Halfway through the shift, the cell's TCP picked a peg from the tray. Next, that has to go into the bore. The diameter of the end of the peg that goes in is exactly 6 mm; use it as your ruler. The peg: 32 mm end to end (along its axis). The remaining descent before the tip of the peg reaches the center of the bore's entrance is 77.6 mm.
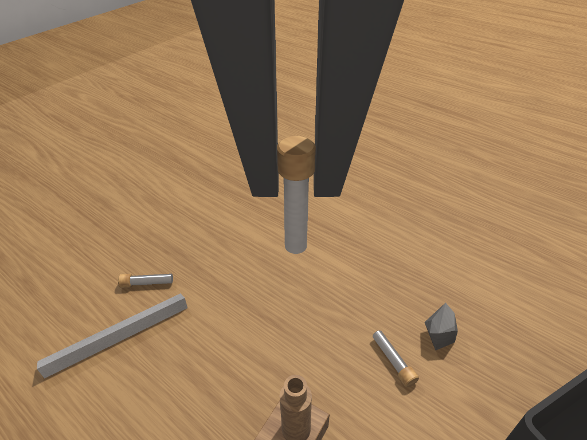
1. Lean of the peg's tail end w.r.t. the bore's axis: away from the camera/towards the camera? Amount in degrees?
0°

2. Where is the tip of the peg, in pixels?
[295, 246]

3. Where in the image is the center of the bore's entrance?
[295, 385]

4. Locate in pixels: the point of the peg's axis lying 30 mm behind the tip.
[296, 153]

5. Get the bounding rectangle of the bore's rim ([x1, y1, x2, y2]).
[287, 377, 303, 393]

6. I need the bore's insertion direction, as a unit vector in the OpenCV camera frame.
[0.01, 0.74, 0.68]

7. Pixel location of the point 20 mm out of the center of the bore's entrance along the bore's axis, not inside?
[294, 358]

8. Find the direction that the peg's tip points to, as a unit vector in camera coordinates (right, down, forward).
[0.00, 0.74, 0.67]

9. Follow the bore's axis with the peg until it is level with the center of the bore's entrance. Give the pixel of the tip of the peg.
[297, 385]

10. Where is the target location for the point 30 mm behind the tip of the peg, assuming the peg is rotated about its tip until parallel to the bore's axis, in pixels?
[294, 153]

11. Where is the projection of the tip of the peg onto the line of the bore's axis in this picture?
[292, 246]

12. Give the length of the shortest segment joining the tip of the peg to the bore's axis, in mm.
1 mm
